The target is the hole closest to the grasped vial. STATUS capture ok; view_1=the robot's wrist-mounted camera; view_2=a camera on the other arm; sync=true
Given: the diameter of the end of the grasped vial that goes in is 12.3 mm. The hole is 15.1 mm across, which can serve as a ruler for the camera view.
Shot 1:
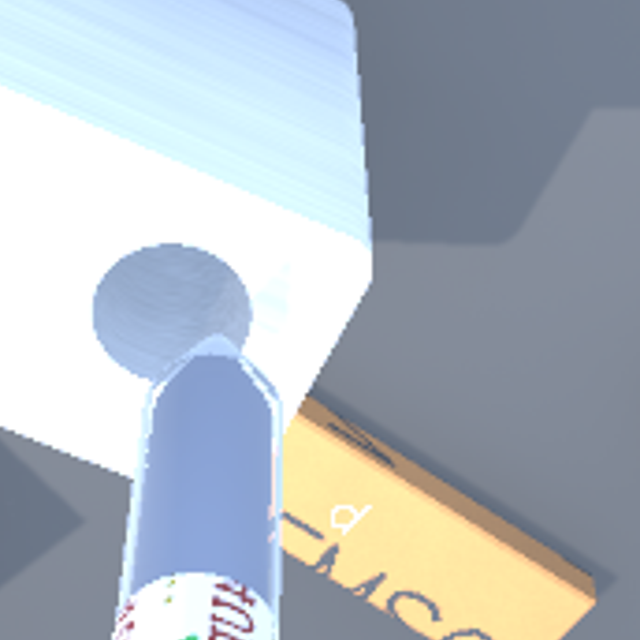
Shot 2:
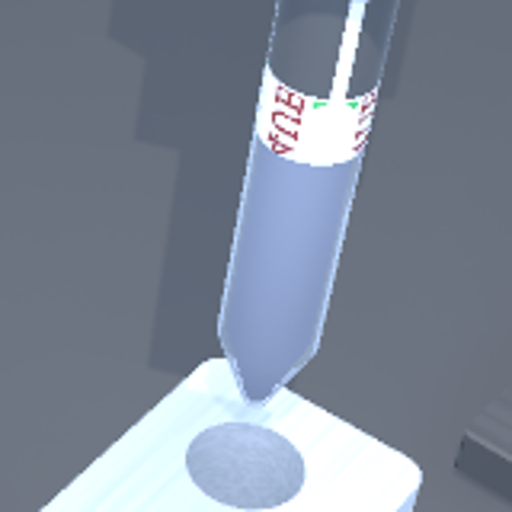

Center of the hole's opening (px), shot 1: (171, 315)
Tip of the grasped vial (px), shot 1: (217, 349)
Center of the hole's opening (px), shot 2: (245, 465)
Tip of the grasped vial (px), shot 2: (254, 399)
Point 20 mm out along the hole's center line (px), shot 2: (270, 348)
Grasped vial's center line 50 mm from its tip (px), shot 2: (322, 72)
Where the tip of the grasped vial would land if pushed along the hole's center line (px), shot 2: (246, 439)
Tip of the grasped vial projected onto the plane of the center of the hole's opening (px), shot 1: (219, 310)
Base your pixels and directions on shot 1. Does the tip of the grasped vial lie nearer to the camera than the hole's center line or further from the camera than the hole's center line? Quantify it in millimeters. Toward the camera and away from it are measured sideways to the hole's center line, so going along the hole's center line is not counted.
Nearer, 1 mm
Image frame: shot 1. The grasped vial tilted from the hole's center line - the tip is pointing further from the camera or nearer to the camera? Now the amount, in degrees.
Nearer, 0.1 degrees
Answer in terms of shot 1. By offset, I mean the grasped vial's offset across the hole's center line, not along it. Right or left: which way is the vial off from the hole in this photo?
It's off to the right.
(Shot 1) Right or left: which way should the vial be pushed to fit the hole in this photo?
It should be pushed to the left.
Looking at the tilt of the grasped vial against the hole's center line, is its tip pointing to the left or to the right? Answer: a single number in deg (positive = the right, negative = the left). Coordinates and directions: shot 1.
0.9
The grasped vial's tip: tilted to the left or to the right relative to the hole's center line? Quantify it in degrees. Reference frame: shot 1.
Right, 0.9 degrees
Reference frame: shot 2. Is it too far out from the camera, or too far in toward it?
Too far out from the camera, 4 mm.
